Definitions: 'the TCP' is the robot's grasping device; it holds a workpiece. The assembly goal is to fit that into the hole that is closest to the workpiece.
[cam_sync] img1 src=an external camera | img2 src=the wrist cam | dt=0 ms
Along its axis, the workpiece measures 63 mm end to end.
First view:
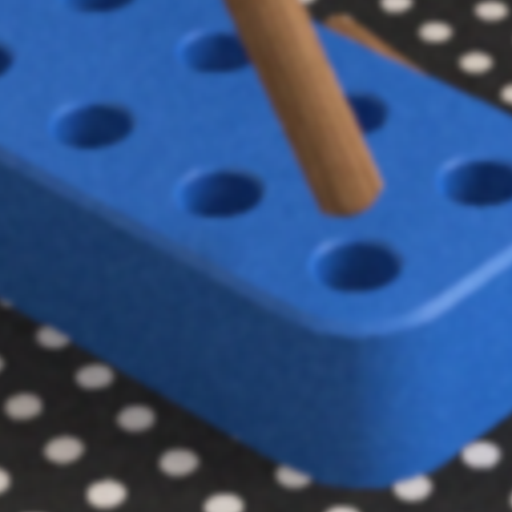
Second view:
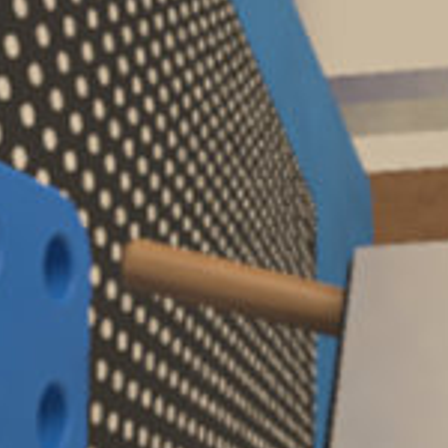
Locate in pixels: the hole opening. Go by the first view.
(356, 263)
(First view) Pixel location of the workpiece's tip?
(353, 203)
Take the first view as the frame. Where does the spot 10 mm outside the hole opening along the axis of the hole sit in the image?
(354, 180)
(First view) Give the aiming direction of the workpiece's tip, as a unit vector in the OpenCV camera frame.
[0.35, 0.86, 0.36]
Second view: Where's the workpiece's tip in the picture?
(122, 261)
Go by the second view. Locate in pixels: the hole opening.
(61, 268)
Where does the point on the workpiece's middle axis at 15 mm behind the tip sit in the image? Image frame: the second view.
(232, 287)
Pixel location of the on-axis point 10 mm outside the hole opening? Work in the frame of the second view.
(134, 263)
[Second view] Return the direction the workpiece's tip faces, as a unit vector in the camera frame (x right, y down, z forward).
[-0.96, -0.25, -0.10]
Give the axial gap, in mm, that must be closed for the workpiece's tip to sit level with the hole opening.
8.0 mm
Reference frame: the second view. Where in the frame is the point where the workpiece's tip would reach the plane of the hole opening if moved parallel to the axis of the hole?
(63, 265)
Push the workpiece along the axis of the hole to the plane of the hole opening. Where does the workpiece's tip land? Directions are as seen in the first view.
(355, 269)
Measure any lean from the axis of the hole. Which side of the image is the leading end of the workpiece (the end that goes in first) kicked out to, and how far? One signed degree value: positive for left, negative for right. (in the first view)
-20°
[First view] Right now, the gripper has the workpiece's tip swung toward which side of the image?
Right
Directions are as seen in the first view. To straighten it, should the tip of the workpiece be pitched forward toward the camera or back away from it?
The tip should be pitched back away from the camera.
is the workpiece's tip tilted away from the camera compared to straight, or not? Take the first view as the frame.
no
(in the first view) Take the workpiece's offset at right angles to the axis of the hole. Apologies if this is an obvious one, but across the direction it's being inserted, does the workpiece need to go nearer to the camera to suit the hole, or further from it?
further
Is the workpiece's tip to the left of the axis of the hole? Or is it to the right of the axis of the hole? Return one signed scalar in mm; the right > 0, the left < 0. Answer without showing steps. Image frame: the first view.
-0.1
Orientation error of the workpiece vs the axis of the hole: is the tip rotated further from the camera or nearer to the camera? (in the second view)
nearer
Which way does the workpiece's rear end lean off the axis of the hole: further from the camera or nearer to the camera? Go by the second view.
further
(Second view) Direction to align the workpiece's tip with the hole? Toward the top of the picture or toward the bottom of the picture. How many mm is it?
0.4 mm down
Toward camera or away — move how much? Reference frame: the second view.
0.9 mm toward the camera.
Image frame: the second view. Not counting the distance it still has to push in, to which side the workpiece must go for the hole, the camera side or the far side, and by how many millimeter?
To the camera side, 0.9 mm.
